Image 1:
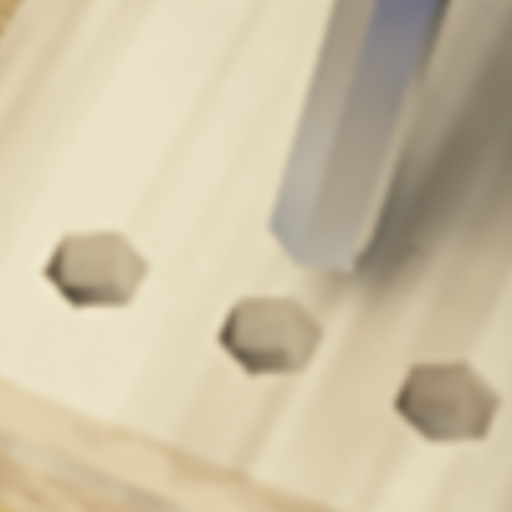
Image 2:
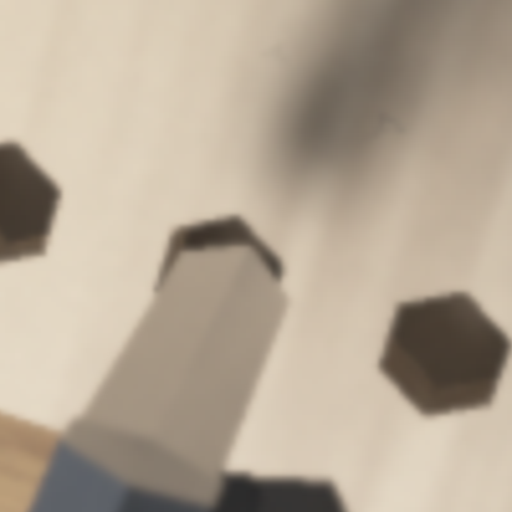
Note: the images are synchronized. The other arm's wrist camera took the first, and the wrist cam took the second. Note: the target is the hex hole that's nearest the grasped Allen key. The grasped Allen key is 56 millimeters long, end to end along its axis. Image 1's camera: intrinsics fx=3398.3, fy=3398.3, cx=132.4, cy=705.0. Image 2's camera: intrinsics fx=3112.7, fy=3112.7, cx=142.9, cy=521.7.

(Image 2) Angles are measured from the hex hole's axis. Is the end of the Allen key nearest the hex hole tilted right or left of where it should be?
left

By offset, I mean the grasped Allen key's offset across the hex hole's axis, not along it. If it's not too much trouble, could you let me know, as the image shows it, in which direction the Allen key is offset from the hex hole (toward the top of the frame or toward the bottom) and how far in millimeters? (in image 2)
Toward the top of the frame, 1.2 mm

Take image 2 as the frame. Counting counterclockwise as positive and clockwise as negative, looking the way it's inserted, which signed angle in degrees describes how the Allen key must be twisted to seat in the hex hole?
6°

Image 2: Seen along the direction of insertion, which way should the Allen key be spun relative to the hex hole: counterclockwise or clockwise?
It should be spun counterclockwise.

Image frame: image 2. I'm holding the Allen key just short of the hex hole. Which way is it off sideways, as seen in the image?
Right.

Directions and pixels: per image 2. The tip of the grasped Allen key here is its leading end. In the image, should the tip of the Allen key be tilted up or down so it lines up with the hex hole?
up

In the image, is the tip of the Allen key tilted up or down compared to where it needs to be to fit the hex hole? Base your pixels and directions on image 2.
down
